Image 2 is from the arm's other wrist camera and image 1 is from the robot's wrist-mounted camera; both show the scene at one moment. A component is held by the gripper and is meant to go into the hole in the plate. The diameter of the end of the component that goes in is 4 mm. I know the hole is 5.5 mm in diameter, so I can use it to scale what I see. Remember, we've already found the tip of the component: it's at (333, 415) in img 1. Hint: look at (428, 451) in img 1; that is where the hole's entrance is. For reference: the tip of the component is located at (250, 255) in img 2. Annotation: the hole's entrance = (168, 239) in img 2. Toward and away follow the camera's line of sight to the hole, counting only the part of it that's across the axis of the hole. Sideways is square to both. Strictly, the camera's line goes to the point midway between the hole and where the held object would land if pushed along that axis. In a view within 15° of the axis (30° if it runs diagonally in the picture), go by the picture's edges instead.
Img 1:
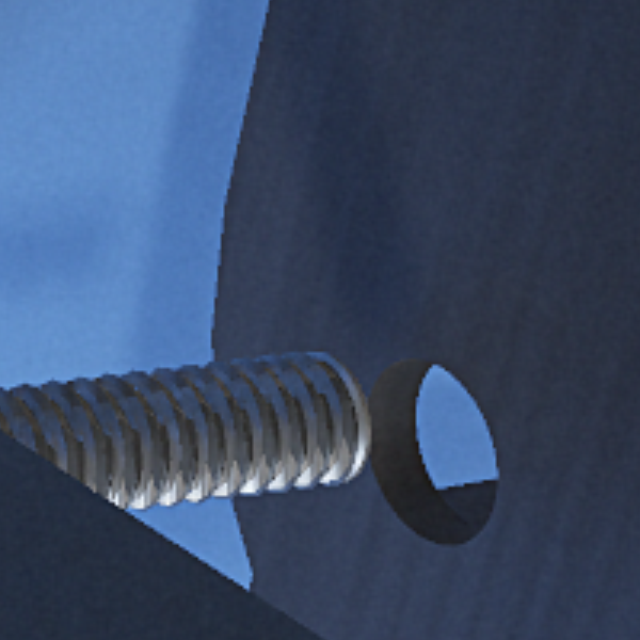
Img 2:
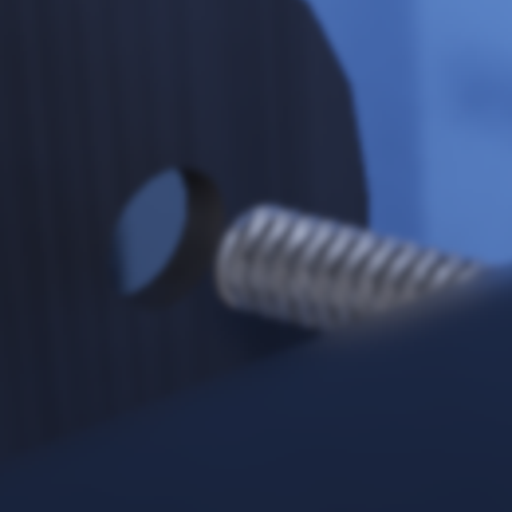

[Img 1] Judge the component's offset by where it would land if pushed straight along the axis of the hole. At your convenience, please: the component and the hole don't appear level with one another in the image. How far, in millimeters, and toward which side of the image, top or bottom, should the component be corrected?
Toward the bottom, 1.5 mm

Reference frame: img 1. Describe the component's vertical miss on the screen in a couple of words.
Too far up

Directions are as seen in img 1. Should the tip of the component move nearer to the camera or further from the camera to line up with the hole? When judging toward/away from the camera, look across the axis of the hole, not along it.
Nearer

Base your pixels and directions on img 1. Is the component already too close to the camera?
No

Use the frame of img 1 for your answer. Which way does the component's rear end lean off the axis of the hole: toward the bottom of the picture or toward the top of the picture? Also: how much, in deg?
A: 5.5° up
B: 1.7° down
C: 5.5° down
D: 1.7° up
D

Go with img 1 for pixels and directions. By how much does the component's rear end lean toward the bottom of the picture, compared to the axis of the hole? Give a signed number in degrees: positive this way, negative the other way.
-1.7

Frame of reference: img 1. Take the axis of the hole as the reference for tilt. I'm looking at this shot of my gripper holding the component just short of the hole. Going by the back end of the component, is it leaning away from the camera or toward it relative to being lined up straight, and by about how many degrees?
Away from the camera, 2.9°

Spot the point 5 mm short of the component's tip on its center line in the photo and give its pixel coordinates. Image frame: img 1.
(186, 434)

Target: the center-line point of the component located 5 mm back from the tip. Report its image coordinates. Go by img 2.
(361, 284)

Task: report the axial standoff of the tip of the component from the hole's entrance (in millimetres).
2.4 mm

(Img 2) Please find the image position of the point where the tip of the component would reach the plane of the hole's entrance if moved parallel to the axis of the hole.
(200, 239)

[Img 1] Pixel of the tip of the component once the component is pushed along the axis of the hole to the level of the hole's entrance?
(400, 404)
